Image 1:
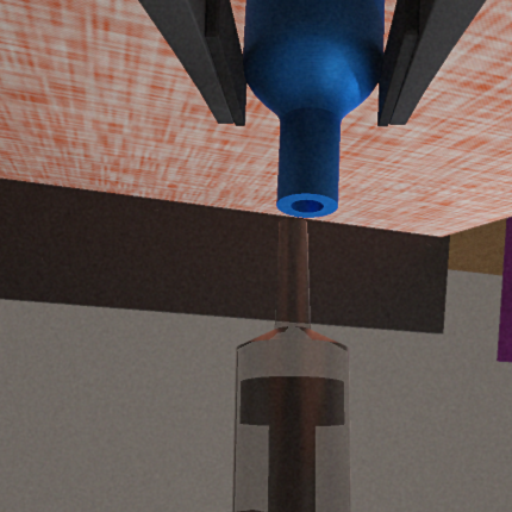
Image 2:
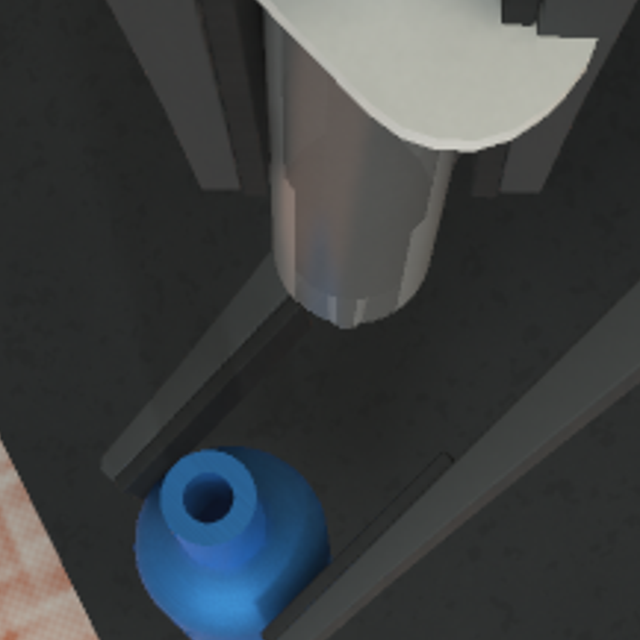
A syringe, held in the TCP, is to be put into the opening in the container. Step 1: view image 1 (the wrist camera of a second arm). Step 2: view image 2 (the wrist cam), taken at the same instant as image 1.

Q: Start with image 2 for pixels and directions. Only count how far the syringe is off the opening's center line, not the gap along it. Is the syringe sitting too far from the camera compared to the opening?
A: Yes

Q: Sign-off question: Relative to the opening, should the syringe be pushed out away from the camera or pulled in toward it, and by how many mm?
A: In toward the camera, 14.9 mm

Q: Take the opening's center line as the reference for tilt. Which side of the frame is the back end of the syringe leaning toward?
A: Right

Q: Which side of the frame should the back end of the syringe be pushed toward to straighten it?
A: Left

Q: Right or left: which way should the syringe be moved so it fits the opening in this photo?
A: left

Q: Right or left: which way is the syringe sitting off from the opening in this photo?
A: right
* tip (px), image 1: (293, 223)
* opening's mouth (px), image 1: (307, 206)
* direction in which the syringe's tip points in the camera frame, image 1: [0.01, -0.98, 0.18]
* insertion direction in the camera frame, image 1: [0.05, -0.99, 0.14]
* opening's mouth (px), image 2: (208, 498)
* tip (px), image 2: (346, 311)
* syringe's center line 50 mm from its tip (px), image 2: (365, 107)
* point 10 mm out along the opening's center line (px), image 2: (199, 480)
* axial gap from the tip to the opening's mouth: 13.7 mm
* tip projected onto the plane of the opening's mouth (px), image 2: (347, 348)
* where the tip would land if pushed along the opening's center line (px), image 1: (296, 140)

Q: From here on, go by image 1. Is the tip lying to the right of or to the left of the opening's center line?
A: left

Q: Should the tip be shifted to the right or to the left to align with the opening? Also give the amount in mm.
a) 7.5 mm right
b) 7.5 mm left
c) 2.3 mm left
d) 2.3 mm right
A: d
